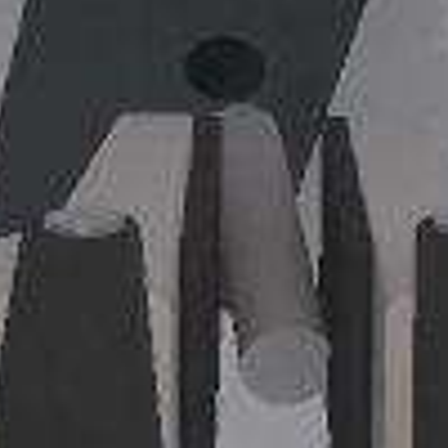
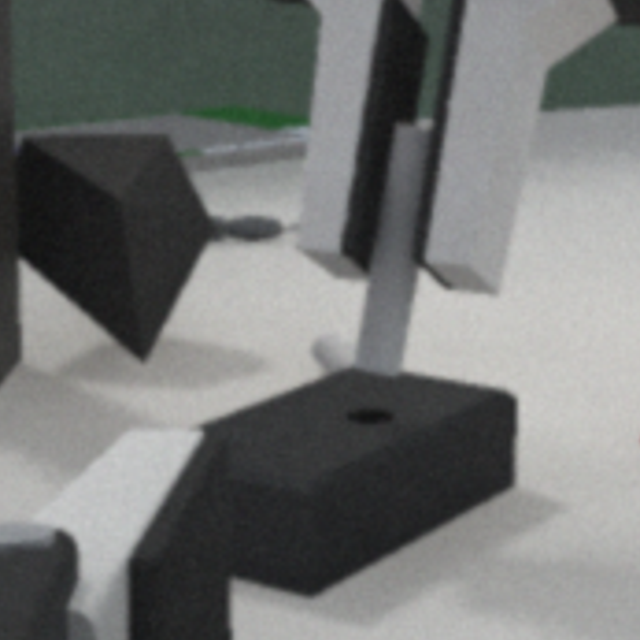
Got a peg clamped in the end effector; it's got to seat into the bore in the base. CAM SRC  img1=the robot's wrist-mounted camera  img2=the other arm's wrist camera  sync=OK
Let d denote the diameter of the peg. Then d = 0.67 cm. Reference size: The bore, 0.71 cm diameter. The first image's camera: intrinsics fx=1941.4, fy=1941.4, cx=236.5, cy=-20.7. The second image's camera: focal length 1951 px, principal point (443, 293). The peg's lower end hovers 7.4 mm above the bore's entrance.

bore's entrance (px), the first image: (224, 69)
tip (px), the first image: (240, 138)
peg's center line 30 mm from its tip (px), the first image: (282, 338)
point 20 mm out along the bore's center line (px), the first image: (216, 214)
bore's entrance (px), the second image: (369, 416)
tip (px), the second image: (376, 369)
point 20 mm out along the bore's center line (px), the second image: (371, 275)
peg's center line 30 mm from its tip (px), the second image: (416, 152)
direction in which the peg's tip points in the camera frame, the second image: [-0.18, 0.98, 0.11]
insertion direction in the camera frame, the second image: [-0.02, 0.97, 0.23]
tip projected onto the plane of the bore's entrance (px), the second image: (376, 421)
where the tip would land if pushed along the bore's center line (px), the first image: (242, 88)
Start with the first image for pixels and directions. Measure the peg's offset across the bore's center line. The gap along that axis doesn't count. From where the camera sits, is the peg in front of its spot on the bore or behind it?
behind
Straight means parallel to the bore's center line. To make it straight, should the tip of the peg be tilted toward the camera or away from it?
The tip should be tilted 9° toward the camera.
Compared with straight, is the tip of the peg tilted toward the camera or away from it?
The tip is tilted 9° away from the camera.
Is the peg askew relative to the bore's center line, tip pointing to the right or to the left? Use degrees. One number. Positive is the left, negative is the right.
7
